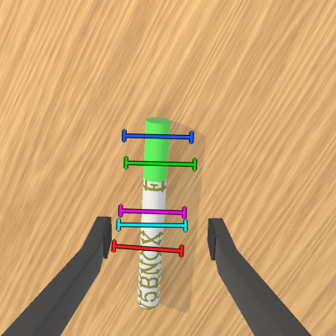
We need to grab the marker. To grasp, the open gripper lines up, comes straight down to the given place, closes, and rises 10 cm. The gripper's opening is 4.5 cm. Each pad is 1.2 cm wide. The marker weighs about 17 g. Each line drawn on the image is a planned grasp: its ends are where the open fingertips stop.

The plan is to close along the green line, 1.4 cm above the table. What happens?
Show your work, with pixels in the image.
Open fingertips: (126, 162) and (194, 164)
Way in: clear.
The fingers overlap it by 0.2 cm from their tips.
They meet a corner or a slope.
That's too steep for friction to hold.
Answer: It slips out of the fingers as they lift.
